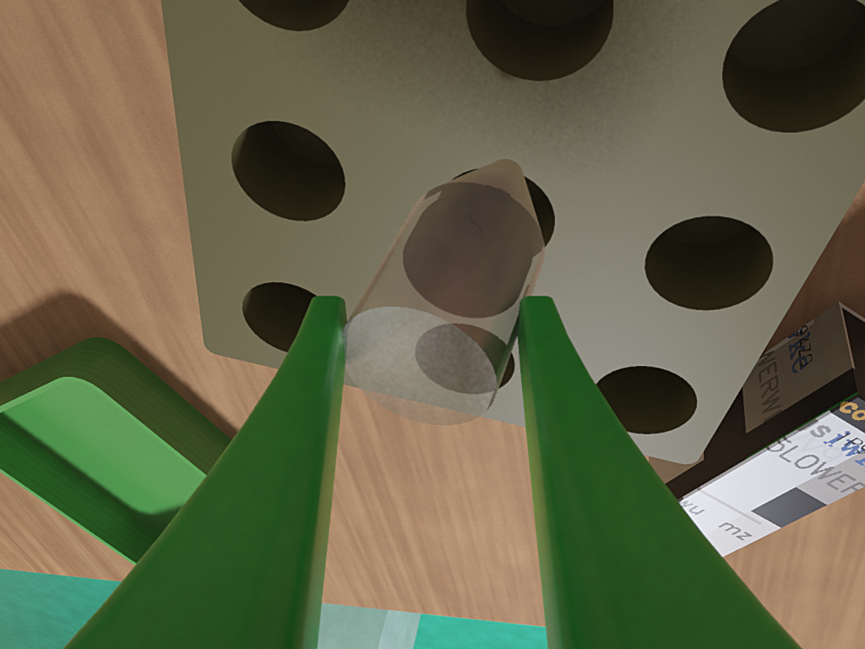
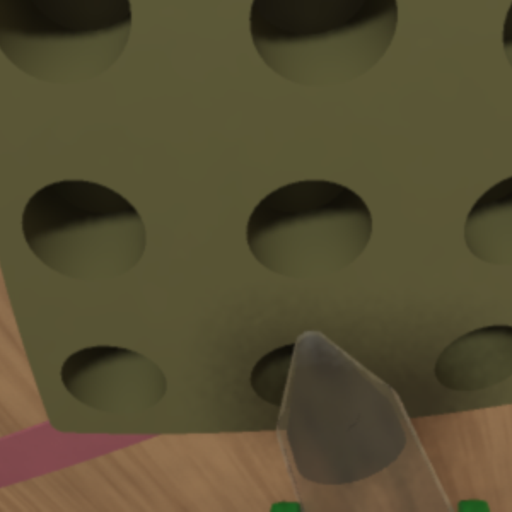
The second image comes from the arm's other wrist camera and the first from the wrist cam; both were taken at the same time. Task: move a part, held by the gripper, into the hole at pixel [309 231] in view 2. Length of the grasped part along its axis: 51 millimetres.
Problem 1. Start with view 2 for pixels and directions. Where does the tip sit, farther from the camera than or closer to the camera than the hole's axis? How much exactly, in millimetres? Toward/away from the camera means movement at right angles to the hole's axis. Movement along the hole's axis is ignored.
Farther, 19.1 mm
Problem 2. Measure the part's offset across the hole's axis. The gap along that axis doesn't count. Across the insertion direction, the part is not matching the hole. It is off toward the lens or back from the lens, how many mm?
Back from the lens, 19.1 mm.
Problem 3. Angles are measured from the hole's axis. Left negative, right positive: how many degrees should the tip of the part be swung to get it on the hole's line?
7°
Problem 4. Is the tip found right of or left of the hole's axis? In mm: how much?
Left, 4.0 mm
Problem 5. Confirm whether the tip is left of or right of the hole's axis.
Left
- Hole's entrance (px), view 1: (494,218)
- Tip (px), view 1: (507,172)
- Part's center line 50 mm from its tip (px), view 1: (418,365)
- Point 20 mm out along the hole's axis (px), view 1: (479,281)
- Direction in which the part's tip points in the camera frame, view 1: [0.31, -0.67, 0.68]
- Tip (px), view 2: (310,340)
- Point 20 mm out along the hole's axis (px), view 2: (324,302)
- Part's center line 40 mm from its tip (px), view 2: (372,505)
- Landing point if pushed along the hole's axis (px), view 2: (303,302)
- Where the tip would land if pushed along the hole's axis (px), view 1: (515,139)
